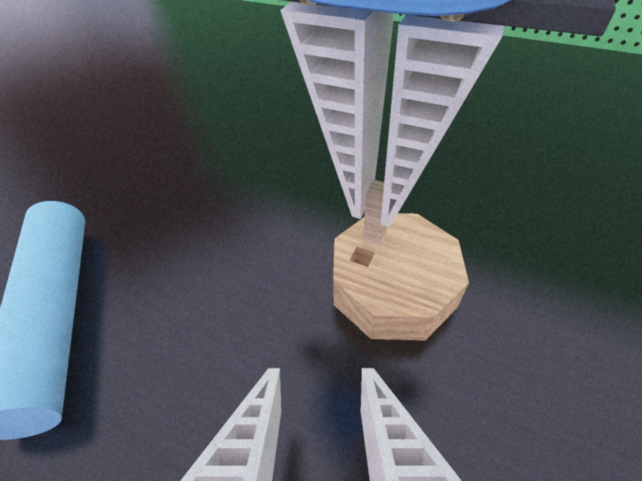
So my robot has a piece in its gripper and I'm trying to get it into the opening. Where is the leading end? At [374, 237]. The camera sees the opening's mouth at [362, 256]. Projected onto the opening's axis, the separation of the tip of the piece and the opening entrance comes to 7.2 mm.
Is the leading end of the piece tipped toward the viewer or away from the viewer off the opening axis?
toward
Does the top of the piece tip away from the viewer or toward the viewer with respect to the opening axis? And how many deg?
away, 2.2°
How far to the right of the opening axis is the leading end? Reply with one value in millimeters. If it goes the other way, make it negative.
4.8
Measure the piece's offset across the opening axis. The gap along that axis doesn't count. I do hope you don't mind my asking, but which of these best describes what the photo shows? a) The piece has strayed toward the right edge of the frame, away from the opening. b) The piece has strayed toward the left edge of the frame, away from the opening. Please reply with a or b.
a
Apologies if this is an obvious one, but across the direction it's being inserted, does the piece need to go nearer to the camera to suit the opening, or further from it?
nearer
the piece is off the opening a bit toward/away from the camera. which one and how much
away, 6.2 mm
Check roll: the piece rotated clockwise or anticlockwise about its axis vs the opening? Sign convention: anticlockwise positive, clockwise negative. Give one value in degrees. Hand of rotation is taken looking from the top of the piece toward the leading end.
1.6
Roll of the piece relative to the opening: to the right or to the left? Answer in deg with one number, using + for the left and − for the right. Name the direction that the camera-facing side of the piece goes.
-1.6
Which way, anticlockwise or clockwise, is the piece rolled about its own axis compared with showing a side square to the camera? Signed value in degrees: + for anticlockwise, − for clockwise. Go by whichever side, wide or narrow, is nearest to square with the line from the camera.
-13.3
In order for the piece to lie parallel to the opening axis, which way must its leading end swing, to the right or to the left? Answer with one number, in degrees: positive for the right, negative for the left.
0.6
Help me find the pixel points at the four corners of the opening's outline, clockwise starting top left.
[356, 246], [375, 252], [368, 267], [349, 260]
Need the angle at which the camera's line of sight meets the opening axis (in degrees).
38.2°
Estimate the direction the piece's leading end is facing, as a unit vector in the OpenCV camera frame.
[0.02, 0.68, 0.74]
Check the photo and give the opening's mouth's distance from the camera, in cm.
18.1 cm
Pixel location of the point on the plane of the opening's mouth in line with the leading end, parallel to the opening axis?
[373, 247]
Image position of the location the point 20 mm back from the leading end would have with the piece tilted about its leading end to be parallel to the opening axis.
[377, 207]
